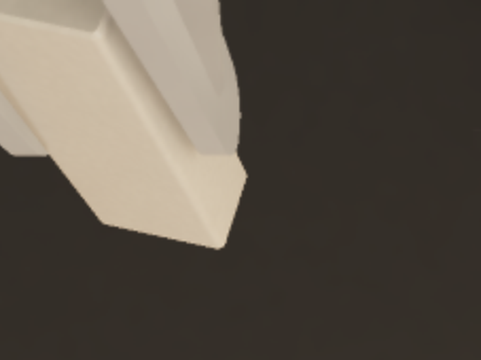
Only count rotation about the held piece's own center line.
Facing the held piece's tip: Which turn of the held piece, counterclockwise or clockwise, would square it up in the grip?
clockwise

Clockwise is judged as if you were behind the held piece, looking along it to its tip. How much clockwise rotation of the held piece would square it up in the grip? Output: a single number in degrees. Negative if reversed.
-13

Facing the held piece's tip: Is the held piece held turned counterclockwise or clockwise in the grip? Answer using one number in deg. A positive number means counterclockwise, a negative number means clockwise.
13
